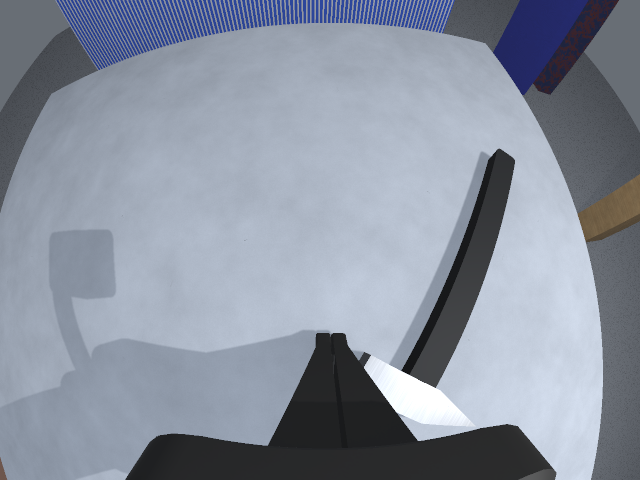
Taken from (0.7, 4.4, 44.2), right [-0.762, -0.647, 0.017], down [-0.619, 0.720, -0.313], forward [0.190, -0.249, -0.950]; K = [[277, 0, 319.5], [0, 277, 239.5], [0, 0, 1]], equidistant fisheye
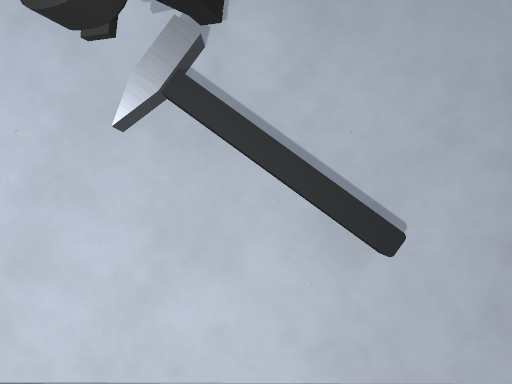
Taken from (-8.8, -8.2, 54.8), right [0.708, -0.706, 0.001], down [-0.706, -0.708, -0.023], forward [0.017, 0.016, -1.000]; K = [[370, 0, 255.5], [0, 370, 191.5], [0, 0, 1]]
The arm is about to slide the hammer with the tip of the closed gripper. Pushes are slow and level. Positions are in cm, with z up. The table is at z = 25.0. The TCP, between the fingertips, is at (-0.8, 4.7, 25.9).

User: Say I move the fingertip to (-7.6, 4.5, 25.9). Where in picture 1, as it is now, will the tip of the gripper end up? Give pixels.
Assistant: (408, 403)

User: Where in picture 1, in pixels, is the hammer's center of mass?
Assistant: (418, 374)

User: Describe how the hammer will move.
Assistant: It slides, and turns counterclockwise by about 40° (seen from above).
